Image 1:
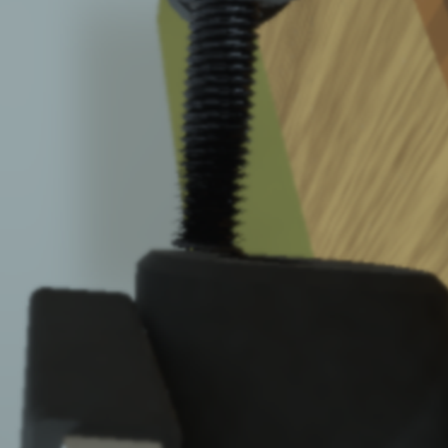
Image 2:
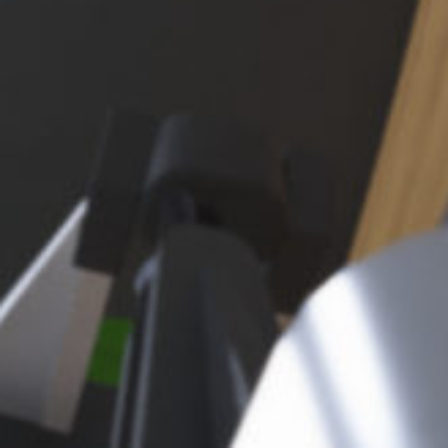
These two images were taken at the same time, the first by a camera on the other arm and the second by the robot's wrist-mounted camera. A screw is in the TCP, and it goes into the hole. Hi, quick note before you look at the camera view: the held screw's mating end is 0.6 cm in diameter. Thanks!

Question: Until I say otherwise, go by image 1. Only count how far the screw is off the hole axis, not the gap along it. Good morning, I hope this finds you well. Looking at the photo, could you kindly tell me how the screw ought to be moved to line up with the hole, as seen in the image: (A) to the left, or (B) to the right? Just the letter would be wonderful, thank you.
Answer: B
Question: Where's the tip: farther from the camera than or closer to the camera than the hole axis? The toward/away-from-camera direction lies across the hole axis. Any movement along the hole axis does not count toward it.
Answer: farther
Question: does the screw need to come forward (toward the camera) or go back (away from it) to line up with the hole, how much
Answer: forward, 1.3 mm
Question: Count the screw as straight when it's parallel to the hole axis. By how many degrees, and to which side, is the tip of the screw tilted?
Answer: 4° to the left
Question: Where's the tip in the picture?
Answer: (206, 250)
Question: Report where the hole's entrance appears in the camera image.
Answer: (264, 259)
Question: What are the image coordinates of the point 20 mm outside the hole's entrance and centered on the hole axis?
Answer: (263, 6)
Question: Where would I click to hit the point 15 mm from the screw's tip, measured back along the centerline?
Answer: (220, 66)
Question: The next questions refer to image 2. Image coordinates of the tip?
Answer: (179, 208)
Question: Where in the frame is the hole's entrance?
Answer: (200, 226)
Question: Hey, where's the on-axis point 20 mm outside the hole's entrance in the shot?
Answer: (195, 295)
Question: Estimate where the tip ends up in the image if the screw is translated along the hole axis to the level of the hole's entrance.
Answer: (179, 207)
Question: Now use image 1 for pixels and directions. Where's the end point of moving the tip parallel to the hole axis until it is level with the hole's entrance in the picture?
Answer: (206, 254)
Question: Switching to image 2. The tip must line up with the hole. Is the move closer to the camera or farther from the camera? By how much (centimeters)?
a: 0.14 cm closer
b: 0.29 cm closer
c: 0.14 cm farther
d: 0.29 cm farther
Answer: d
